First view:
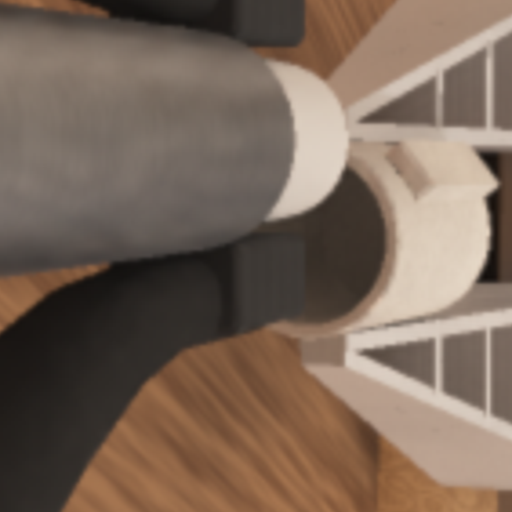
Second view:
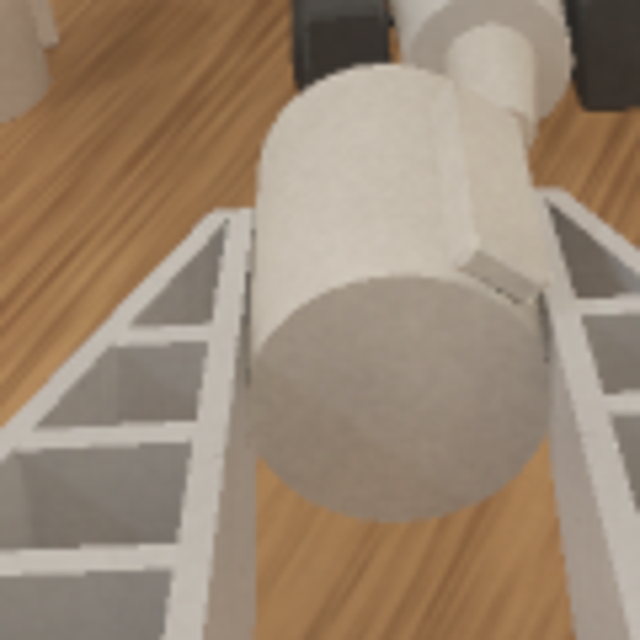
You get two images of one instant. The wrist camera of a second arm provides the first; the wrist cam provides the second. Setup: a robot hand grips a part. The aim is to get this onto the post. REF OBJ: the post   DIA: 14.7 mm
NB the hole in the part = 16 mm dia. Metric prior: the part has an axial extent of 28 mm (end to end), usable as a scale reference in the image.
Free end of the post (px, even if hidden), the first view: x=319, y=140
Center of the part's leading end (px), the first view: x=305, y=239
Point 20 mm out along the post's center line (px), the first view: x=386, y=140
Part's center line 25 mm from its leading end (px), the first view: x=396, y=230
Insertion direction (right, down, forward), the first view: [-0.34, 0.00, -0.94]
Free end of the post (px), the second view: x=505, y=135
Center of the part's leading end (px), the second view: x=384, y=176
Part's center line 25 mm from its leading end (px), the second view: x=397, y=375
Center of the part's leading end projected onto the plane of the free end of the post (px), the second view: x=383, y=166
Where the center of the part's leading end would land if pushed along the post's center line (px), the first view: x=299, y=239
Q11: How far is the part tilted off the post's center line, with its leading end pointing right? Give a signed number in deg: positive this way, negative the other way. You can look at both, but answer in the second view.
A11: +1
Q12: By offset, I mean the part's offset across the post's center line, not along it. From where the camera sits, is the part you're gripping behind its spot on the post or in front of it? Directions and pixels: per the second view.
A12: Behind
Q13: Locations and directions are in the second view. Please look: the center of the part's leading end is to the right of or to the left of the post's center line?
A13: Left
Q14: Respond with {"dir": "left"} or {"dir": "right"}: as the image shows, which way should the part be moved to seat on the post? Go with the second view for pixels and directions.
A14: {"dir": "right"}
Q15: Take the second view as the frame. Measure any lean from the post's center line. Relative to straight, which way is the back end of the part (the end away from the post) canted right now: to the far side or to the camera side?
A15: Camera side
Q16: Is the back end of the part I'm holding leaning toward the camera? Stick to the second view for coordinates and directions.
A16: Yes.
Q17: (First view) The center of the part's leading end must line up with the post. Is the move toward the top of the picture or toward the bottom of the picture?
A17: Up
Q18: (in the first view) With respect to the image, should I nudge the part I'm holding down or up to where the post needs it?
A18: up
